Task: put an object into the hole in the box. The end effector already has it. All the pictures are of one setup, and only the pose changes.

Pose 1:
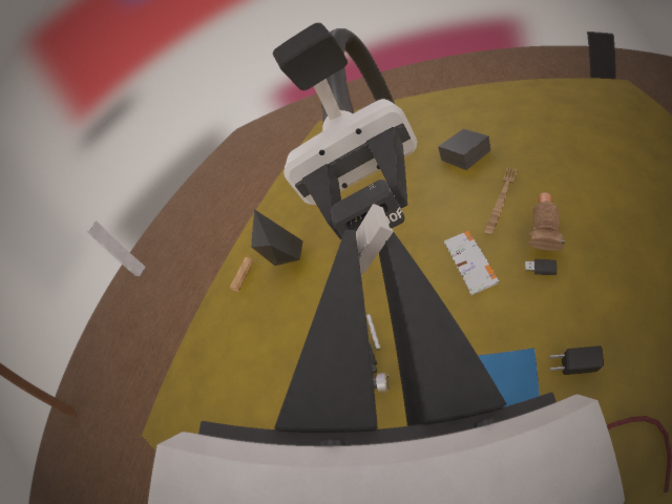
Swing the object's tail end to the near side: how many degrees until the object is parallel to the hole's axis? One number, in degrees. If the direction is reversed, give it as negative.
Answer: -1.6
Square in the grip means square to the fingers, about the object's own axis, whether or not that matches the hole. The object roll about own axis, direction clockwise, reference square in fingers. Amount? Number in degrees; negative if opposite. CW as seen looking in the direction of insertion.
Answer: +24.2
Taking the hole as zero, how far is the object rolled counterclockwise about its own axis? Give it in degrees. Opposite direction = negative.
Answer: +33.8
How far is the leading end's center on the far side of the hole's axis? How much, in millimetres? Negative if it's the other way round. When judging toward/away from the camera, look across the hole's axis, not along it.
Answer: -3.6
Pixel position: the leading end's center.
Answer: (366, 225)

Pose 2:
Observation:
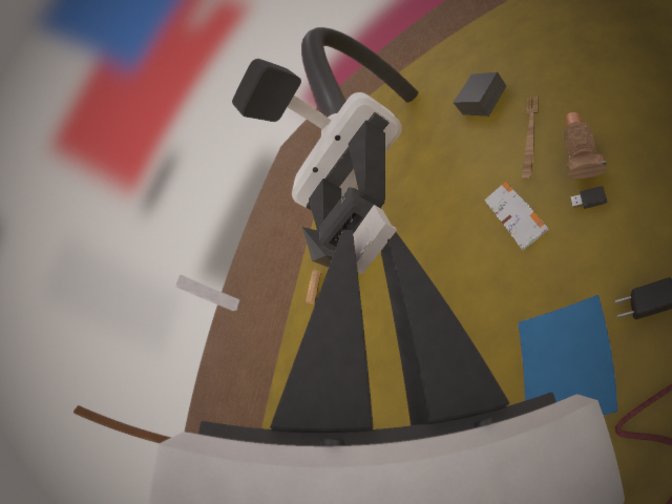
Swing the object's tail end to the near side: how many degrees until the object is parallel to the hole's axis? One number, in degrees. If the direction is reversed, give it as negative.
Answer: -6.8
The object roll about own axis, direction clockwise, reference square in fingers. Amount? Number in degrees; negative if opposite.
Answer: +30.7
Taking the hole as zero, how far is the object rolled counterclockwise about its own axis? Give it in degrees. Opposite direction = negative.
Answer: +1.8
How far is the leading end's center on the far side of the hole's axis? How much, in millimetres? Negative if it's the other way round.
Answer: -10.7
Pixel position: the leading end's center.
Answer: (364, 226)

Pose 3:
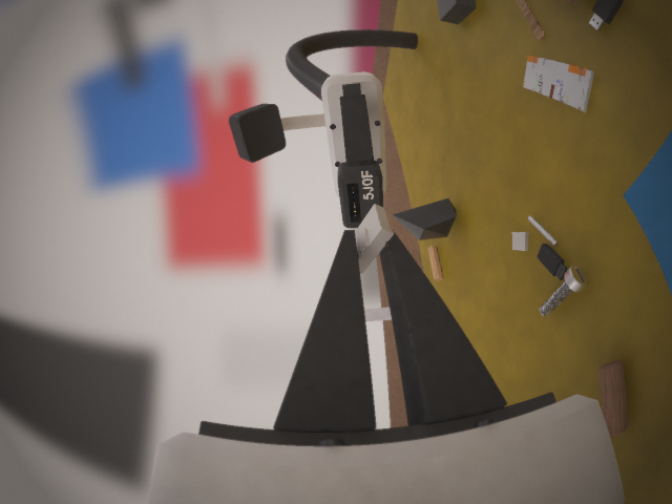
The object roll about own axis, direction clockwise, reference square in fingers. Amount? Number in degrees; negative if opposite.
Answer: +26.3
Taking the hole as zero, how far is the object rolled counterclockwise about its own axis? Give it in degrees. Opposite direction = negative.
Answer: -33.6
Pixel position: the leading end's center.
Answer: (366, 224)

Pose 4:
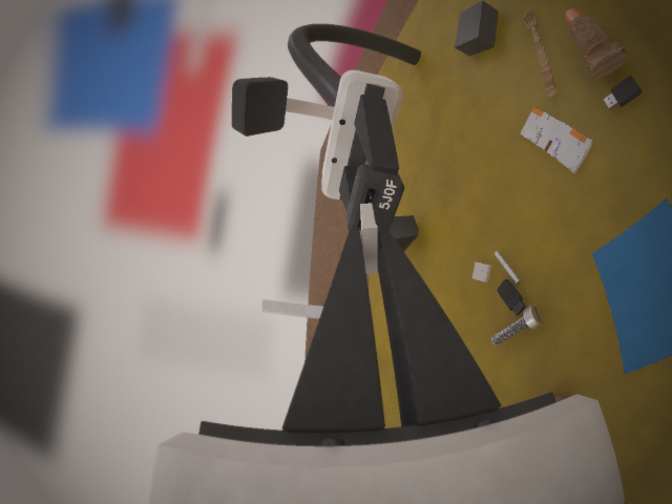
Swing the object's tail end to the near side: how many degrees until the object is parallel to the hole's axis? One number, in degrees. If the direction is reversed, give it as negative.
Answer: -2.3
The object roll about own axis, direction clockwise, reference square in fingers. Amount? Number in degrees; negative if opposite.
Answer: -6.2
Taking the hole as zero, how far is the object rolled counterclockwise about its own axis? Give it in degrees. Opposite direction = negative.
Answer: +16.2
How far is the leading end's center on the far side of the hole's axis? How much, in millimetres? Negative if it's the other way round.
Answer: +0.2
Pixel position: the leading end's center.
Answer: (366, 224)

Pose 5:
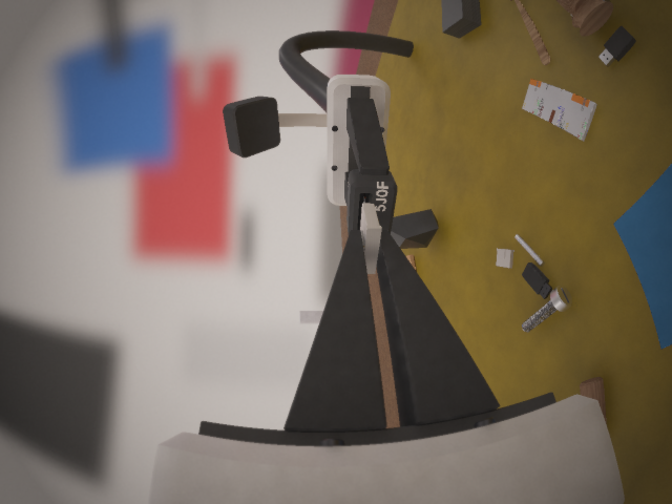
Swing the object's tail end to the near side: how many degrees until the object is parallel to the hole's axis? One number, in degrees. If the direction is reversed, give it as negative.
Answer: 0.0
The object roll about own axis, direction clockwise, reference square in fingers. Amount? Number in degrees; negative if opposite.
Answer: 0.0
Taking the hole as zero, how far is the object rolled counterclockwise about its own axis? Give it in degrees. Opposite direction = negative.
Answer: 0.0
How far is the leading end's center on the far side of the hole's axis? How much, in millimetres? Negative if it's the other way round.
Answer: 0.0
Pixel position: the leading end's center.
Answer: (366, 224)

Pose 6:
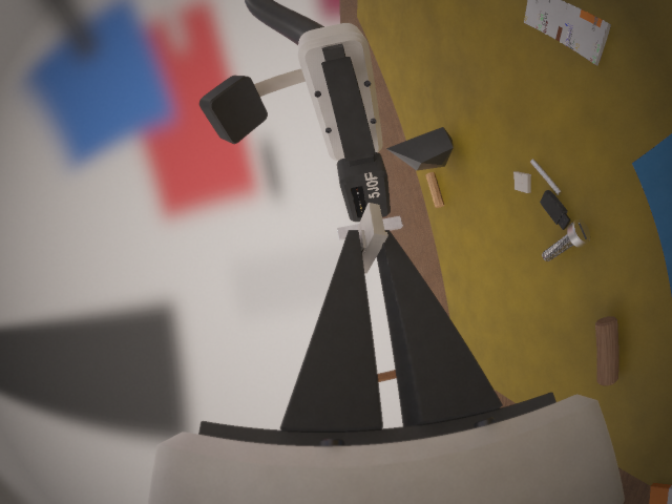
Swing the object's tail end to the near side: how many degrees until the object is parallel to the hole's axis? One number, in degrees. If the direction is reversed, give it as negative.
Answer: -10.5
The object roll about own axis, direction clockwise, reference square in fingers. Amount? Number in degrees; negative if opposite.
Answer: +13.4
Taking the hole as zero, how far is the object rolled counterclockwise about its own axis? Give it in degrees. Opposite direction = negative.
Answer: -26.9
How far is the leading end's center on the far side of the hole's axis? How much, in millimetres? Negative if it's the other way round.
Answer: -1.7
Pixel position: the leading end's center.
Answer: (365, 222)

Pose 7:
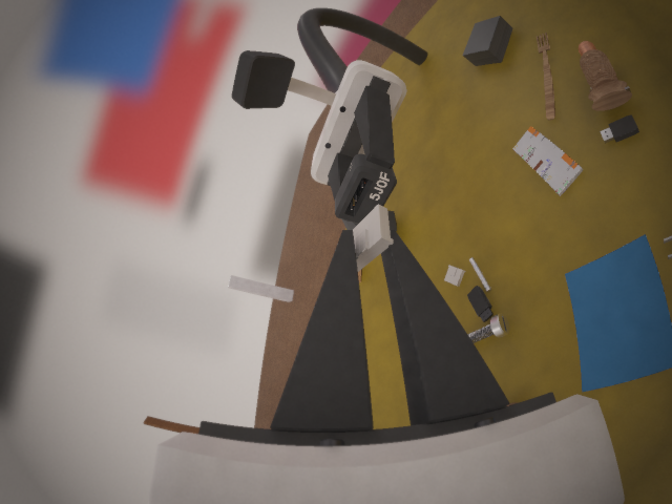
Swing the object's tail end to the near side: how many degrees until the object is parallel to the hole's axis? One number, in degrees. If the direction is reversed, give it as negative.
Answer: +7.4
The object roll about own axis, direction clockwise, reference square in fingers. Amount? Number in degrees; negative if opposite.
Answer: +29.2
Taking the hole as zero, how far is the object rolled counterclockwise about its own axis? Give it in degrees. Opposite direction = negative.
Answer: -10.2
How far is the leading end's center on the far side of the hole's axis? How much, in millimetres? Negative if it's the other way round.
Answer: +1.2
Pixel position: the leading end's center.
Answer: (367, 221)

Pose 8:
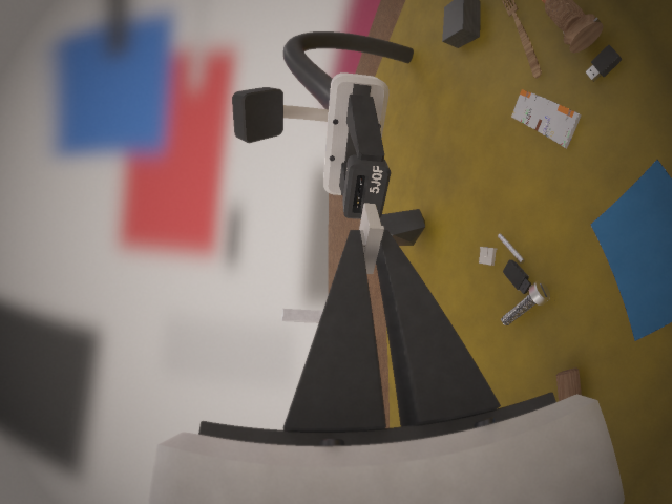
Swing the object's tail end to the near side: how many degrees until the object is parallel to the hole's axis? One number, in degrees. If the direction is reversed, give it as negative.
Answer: +0.2
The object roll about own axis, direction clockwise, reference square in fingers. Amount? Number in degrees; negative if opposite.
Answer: +4.5
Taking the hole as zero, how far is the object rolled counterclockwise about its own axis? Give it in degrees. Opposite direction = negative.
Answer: 0.0
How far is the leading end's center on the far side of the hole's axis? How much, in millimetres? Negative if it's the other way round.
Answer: +0.1
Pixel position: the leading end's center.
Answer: (365, 224)
